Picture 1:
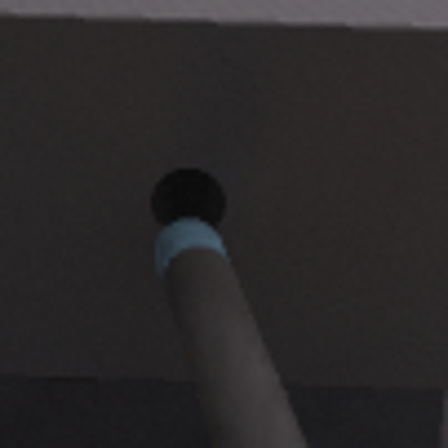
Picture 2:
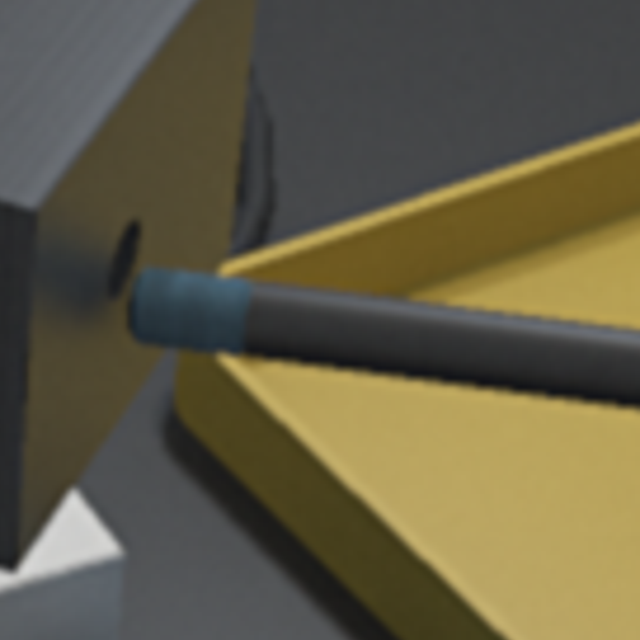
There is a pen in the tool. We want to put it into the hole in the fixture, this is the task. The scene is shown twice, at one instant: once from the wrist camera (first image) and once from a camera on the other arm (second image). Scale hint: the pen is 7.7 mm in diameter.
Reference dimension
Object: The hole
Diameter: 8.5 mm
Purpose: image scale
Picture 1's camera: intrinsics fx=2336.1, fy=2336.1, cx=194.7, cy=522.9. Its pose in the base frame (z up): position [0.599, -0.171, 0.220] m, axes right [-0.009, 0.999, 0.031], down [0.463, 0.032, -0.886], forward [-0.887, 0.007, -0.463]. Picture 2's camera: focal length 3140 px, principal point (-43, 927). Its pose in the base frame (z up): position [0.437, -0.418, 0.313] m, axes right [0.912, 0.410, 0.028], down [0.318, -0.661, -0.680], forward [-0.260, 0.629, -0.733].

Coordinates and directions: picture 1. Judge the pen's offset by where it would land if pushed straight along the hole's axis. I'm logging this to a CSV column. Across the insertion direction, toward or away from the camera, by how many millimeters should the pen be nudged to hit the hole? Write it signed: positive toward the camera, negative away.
5

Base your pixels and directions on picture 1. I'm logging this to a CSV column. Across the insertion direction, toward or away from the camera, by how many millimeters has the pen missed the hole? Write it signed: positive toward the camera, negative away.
-5

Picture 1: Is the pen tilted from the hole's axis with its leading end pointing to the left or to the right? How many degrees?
Left, 6°

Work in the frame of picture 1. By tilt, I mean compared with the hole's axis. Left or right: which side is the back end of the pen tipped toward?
Right

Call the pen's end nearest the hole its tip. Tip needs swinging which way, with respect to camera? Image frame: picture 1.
Toward the camera.
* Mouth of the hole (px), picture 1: (188, 203)
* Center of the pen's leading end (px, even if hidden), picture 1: (187, 250)
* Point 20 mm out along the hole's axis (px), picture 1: (186, 268)
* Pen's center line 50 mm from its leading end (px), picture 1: (239, 392)
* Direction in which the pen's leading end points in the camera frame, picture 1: [-0.10, -0.37, 0.92]
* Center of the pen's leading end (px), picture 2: (134, 304)
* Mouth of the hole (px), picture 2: (124, 259)
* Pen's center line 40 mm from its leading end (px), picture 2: (531, 356)
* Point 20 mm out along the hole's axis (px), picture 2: (313, 313)
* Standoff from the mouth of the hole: 0.001 m
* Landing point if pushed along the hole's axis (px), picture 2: (121, 300)
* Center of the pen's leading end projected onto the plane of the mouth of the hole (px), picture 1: (187, 245)
